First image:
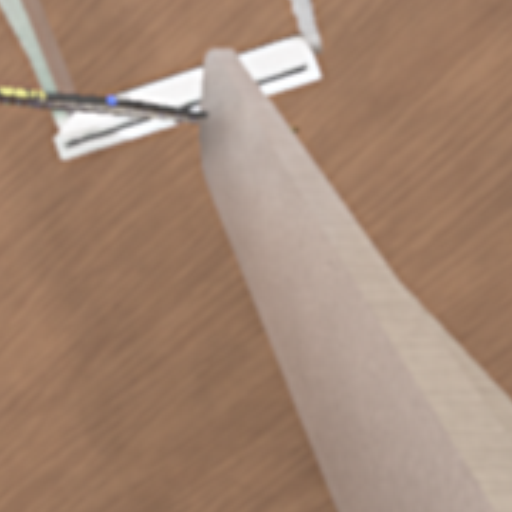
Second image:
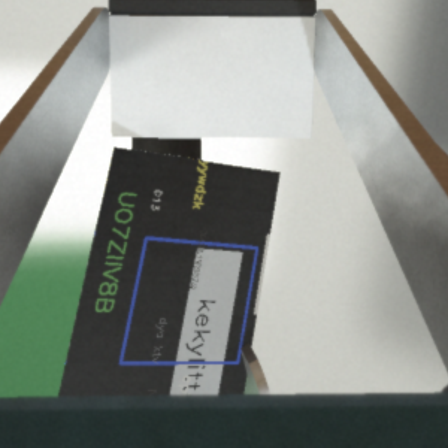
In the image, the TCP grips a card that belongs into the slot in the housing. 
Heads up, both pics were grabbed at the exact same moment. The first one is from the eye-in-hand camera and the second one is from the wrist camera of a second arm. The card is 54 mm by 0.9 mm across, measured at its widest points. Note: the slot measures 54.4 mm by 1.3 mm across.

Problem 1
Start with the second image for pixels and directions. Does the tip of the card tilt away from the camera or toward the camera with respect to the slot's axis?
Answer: away

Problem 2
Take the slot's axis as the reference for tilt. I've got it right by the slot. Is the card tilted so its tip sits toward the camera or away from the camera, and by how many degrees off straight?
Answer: Tip away from the camera, 17.9°

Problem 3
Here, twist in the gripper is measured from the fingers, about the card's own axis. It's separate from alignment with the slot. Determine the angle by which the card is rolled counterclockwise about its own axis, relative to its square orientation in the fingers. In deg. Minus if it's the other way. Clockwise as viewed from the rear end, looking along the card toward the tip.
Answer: -5.7

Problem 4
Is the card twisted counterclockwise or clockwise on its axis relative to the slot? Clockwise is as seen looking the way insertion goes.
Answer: clockwise

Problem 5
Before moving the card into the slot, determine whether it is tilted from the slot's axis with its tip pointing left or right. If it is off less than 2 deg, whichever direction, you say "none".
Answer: right

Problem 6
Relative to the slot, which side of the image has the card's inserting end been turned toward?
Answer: Right

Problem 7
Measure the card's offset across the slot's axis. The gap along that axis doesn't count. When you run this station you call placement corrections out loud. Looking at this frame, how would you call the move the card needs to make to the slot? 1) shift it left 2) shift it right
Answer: 2

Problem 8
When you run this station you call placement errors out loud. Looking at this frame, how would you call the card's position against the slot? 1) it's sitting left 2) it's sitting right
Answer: 1
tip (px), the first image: [168, 119]
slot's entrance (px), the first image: [183, 108]
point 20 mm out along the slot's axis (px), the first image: [178, 126]
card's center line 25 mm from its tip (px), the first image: [123, 112]
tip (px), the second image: [202, 159]
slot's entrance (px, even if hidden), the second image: [212, 134]
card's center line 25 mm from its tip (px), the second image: [185, 247]
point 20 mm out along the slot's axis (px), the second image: [211, 198]
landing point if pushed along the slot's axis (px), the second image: [202, 134]
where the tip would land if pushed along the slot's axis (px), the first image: [171, 112]

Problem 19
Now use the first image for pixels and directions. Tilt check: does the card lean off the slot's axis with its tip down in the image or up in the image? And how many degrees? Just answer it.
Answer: 12.9 deg down
